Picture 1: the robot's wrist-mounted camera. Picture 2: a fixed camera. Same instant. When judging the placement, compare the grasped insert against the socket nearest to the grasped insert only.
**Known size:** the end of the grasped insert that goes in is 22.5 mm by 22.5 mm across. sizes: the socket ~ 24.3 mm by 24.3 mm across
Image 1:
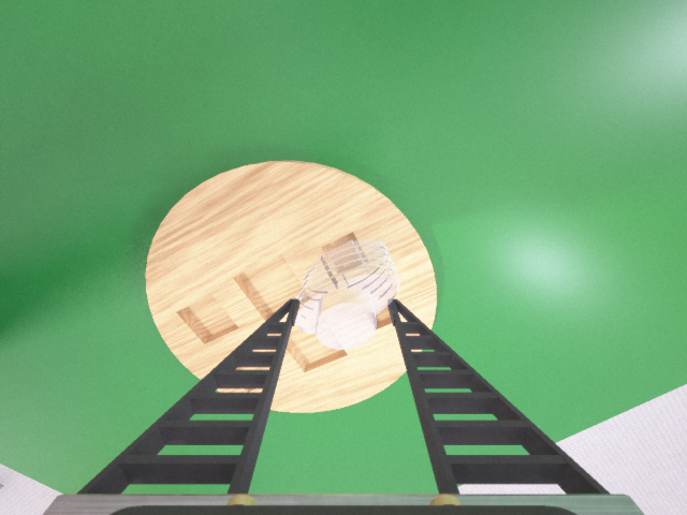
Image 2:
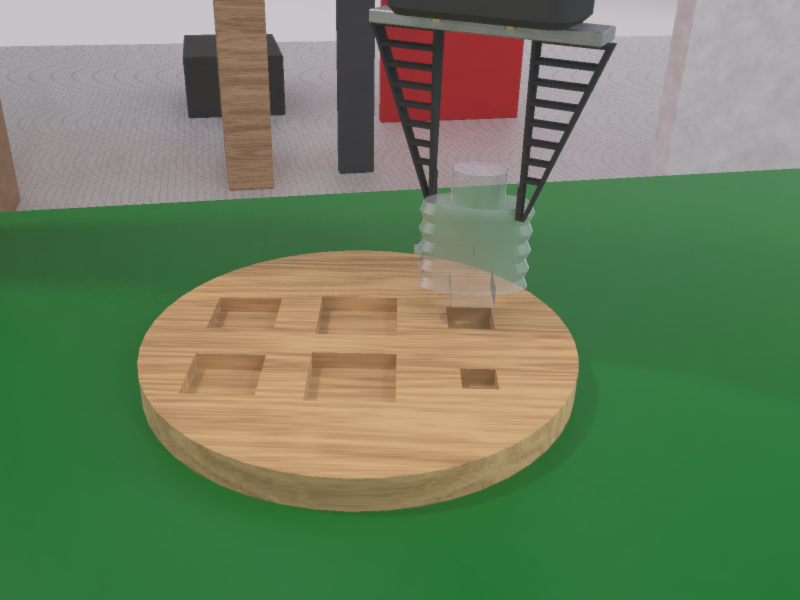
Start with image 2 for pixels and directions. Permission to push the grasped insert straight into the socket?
Yes. It's lined up and straight, so slide it straight in.
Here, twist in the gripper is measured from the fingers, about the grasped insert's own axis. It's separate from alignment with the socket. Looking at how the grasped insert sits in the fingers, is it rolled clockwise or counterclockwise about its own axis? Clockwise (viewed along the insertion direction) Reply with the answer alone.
Counterclockwise
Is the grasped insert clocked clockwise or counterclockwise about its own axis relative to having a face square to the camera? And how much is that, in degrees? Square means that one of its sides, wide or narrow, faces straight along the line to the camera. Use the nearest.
Counterclockwise, 6.2°
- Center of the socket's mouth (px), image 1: [345, 254]
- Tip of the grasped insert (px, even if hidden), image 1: [344, 260]
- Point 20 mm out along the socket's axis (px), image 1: [345, 266]
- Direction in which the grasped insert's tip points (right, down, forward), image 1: [0.00, -0.38, 0.92]
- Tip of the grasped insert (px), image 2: [470, 298]
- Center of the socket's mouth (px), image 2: [469, 317]
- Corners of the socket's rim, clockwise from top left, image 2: [445, 306], [490, 307], [495, 329], [448, 328]
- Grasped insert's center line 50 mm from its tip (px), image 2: [477, 208]
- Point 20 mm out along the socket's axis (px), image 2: [472, 283]
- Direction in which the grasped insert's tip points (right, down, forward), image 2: [-0.03, 0.89, 0.46]
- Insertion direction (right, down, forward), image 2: [-0.02, 0.89, 0.46]
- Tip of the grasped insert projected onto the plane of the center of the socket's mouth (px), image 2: [469, 317]
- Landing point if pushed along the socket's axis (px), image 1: [344, 254]
